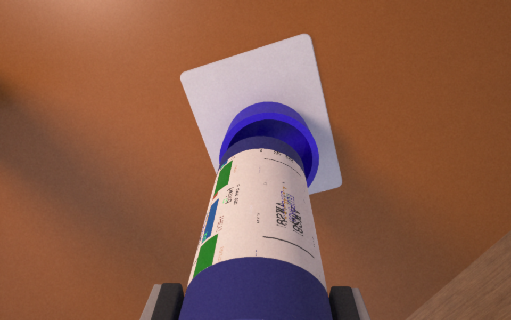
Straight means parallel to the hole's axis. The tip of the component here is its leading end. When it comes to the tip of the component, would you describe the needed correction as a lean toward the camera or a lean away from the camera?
Away
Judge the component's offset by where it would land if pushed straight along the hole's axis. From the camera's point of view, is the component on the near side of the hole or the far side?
The far side.
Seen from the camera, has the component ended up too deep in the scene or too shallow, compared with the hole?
Too deep
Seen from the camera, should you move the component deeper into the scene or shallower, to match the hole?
Shallower
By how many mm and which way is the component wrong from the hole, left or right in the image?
6 mm left
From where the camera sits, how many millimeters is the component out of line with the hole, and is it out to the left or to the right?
6 mm, to the left
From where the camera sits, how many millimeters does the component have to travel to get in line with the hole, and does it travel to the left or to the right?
6 mm, to the right
